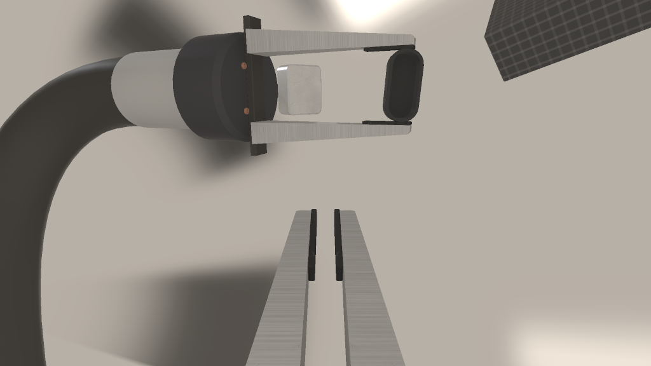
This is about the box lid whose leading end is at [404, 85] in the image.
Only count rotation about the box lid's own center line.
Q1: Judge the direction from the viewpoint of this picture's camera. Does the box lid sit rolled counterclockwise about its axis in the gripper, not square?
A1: No
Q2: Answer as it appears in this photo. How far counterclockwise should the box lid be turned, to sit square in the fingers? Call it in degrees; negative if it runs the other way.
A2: 4
